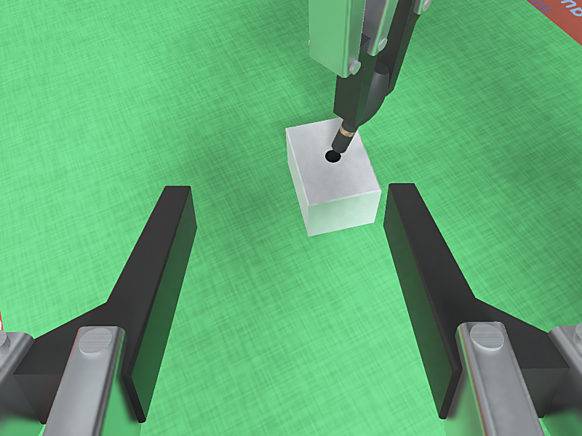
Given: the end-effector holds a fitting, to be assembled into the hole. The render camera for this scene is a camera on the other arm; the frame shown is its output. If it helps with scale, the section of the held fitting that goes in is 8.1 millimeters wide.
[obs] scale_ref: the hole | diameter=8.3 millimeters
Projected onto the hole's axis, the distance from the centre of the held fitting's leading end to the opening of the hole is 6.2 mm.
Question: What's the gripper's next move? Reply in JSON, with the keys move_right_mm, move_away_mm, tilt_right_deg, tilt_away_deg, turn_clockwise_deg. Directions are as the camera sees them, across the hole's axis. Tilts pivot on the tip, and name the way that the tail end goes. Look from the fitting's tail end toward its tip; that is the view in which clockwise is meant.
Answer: {"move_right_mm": -2.6, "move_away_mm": -0.9, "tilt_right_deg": -17, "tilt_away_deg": -7, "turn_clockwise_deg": 0}

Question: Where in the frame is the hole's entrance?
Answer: [333, 156]

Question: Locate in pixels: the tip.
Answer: [338, 147]

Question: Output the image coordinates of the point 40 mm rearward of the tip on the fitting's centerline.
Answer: [370, 86]

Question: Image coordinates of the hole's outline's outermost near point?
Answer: [332, 162]

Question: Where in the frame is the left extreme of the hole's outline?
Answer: [325, 155]

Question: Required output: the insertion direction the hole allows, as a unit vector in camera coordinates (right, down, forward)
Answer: [0.04, 0.50, 0.87]

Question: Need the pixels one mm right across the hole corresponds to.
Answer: 1.9

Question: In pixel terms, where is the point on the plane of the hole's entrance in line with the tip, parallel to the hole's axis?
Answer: [338, 155]

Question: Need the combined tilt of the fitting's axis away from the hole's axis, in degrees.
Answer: 18 degrees
